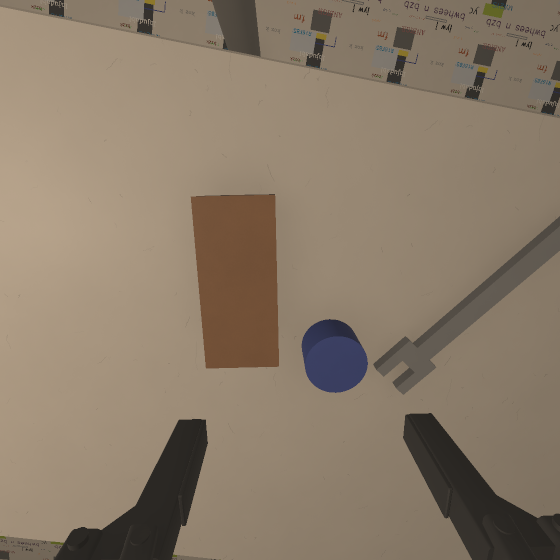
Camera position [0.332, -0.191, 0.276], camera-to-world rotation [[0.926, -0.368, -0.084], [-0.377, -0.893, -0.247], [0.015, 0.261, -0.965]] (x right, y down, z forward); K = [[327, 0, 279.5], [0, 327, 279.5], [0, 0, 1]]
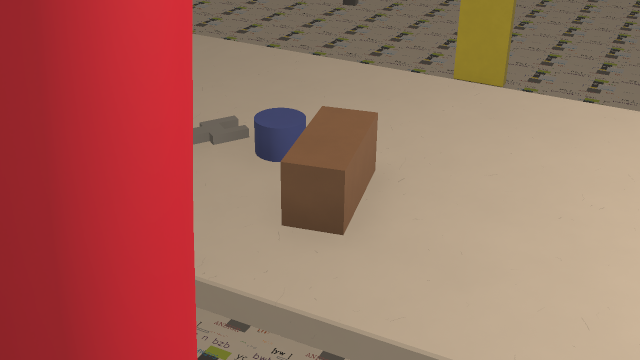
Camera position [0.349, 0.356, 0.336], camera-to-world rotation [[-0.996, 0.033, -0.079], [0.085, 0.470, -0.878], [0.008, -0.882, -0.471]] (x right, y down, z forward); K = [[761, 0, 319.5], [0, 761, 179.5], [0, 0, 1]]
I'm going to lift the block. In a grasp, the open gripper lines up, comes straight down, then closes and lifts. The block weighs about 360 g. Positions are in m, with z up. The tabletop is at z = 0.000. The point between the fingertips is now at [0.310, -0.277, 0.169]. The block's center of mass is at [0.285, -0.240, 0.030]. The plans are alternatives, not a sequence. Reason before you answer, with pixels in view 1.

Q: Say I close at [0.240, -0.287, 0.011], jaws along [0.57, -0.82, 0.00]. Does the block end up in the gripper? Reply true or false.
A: Open fingertips: [181, 315] and [256, 358]
Their height above the table: 0.011 m
Way in: clear.
The fingers overlap it by 0.050 m from their tips.
They meet a corner or a slope.
That's too steep for friction to hold.
Answer: false

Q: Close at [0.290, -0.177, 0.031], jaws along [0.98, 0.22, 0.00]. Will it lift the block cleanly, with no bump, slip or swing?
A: Open fingertips: [172, 227] and [255, 165]
Their height above the table: 0.031 m
Way in: clear.
The fingers overlap it by 0.029 m from their tips.
They meet a corner or a slope.
That's too steep for friction to hold.
Answer: No

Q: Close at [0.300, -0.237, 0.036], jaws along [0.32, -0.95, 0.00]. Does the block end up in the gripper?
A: Open fingertips: [223, 229] and [290, 303]
Their height above the table: 0.036 m
Way in: a finger hits the block at [210, 237].
Answer: No
